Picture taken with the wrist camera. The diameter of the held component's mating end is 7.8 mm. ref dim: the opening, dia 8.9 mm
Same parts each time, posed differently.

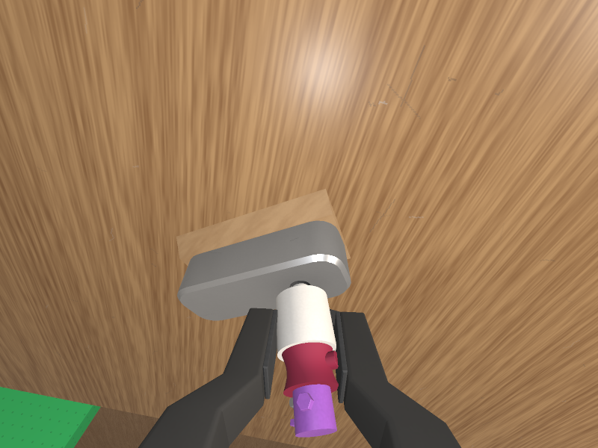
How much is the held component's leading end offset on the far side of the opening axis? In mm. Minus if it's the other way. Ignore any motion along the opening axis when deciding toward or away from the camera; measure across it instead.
-1.8
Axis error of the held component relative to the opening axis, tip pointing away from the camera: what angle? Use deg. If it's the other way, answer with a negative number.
0
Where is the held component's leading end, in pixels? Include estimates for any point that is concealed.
(300, 288)
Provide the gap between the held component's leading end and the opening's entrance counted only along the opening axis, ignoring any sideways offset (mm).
2.0

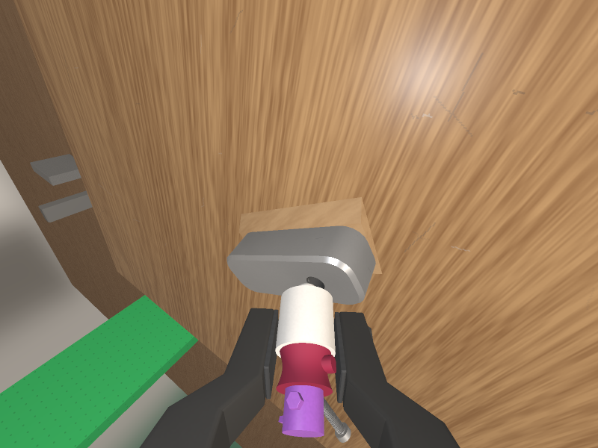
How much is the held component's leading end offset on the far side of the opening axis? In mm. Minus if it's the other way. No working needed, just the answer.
-6.3
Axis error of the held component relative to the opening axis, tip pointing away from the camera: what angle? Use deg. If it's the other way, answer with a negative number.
7
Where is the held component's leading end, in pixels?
(307, 288)
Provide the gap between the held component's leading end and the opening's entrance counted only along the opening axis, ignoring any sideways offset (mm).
7.5

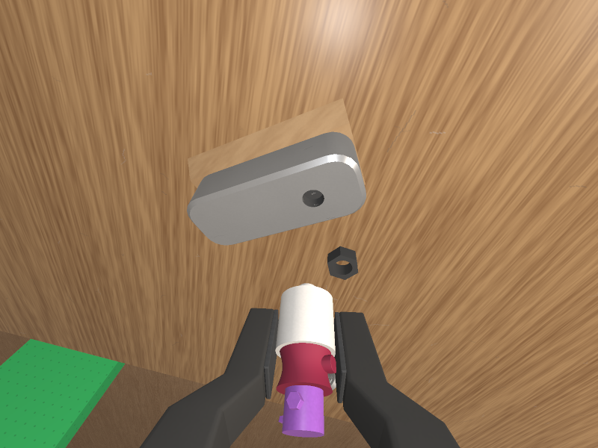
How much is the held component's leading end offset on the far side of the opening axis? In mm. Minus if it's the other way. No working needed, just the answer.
28.0
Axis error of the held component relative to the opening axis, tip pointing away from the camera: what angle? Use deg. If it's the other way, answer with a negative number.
0
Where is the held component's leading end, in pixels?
(307, 288)
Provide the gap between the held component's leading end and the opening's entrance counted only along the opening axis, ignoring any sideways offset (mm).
25.2

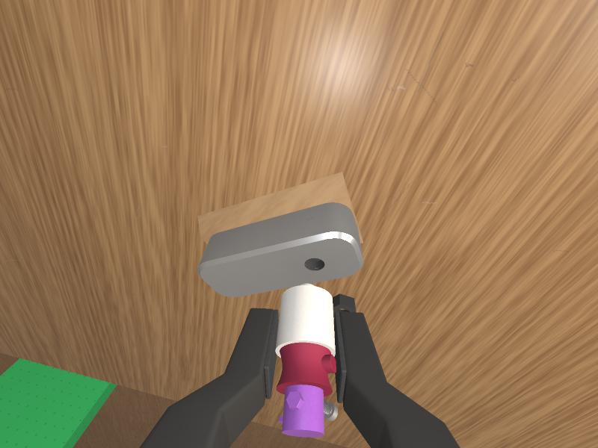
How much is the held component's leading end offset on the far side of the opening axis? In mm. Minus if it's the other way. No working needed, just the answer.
1.2
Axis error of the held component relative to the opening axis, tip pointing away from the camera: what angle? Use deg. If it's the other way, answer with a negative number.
0
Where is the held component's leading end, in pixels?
(307, 288)
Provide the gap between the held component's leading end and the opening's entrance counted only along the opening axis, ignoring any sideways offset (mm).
11.7
